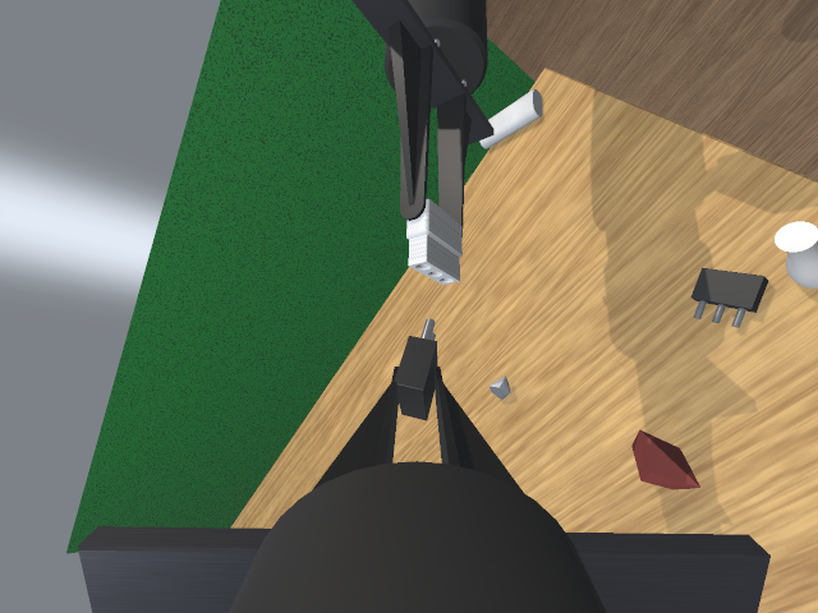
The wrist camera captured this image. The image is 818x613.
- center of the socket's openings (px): [435, 274]
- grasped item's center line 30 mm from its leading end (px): [416, 388]
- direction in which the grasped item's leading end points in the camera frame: [0.27, -0.79, 0.55]
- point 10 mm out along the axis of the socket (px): [435, 291]
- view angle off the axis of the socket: 70°
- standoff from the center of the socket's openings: 33.5 mm
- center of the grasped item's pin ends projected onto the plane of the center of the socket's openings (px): [432, 272]
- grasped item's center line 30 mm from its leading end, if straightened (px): [430, 394]
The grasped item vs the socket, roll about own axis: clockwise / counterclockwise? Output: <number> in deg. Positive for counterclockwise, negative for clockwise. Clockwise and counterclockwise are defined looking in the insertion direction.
-27
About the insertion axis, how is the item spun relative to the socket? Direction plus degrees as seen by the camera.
CW 27°
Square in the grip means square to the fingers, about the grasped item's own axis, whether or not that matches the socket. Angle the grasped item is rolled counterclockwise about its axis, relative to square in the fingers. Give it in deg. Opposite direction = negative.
4
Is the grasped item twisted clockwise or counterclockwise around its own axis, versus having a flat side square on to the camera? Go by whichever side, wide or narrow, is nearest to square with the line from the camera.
counterclockwise
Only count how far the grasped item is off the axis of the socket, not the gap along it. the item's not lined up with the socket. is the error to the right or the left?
to the left
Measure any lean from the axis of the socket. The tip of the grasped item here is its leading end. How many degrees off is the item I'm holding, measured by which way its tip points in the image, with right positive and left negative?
13°
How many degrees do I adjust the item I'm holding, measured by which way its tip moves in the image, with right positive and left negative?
-13°
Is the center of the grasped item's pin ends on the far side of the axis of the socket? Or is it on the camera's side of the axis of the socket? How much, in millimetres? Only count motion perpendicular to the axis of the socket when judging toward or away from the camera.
camera's side, 2.3 mm
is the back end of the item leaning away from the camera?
no
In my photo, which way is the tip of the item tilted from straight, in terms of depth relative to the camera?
Away from the camera
